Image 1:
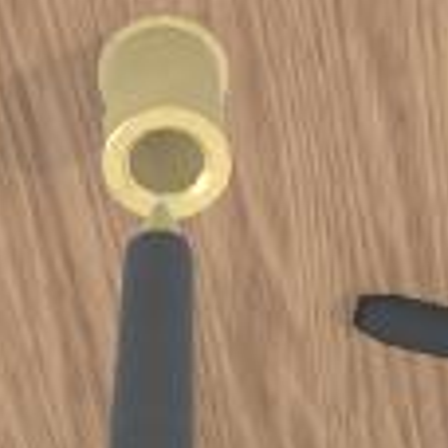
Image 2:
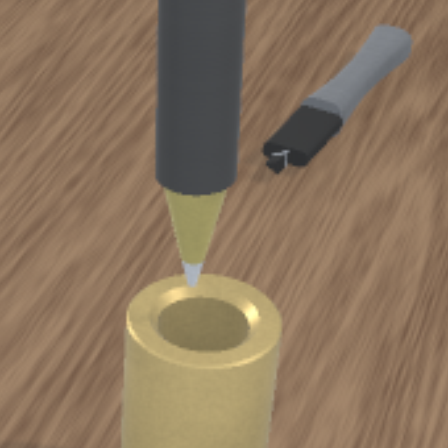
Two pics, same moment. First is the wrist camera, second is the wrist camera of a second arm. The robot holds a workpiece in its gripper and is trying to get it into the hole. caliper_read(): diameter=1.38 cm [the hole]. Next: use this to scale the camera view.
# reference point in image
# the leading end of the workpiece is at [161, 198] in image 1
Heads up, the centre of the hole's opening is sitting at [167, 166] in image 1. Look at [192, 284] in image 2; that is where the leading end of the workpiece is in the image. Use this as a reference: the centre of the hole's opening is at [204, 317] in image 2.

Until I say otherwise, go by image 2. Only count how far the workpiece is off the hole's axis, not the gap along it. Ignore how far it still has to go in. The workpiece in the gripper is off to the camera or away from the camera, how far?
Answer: To the camera, 2 mm.

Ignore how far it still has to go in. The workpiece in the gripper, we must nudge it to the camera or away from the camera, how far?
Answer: Away from the camera, 2 mm.

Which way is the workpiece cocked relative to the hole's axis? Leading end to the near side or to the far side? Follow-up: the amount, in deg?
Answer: Near side, 1 deg

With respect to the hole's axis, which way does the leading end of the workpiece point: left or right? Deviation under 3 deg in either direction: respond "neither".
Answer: neither

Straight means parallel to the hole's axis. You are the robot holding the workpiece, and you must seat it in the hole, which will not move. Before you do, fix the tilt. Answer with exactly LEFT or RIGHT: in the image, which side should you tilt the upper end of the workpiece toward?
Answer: RIGHT

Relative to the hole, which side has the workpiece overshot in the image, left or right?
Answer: Left

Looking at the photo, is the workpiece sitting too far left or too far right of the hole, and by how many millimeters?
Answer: Too far left, 2 mm

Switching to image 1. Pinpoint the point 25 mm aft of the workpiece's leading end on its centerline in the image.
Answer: [157, 281]

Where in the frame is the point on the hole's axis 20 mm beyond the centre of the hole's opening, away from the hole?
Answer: [169, 226]

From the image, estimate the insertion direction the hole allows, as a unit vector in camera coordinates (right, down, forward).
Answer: [0.00, -0.44, 0.90]

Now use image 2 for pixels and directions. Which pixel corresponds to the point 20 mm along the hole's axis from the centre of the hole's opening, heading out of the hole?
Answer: [213, 205]

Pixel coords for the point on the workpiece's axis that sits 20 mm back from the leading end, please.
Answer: [196, 166]

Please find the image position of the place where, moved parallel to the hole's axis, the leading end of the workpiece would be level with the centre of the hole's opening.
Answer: [189, 322]

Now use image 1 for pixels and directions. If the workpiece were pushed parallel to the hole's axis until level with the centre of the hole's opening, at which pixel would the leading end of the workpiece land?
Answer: [160, 177]

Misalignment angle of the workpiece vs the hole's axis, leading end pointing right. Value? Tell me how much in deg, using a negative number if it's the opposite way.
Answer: 2

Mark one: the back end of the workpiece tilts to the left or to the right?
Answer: left
